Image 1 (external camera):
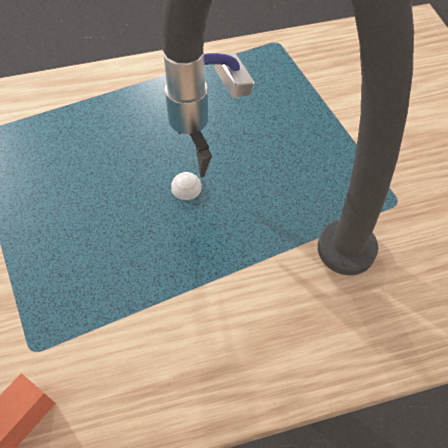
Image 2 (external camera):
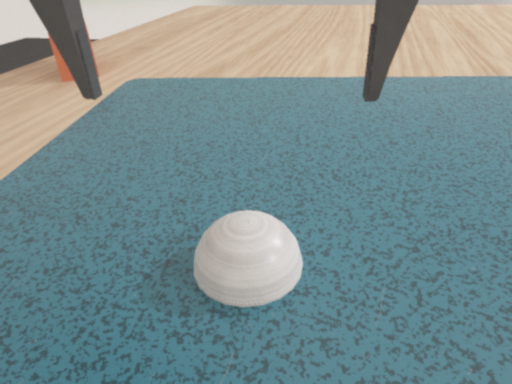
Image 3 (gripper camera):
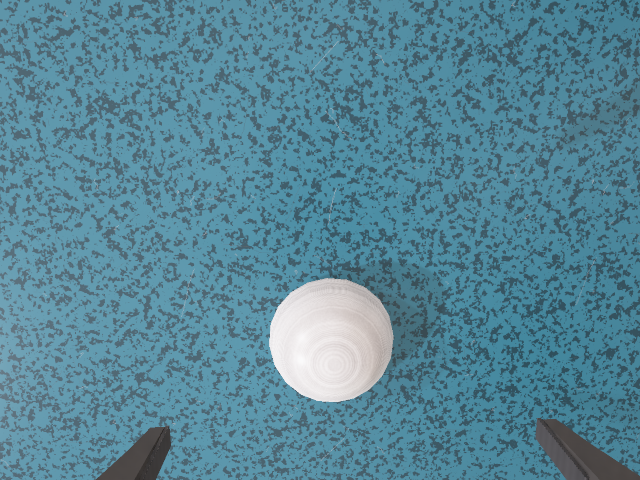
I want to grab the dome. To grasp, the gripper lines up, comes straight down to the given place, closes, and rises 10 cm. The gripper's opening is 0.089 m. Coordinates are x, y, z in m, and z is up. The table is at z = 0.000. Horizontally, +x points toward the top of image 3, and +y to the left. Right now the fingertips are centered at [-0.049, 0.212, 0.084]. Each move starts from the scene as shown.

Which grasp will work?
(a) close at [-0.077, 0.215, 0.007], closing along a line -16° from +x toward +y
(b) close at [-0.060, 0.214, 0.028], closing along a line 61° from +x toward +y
(a)
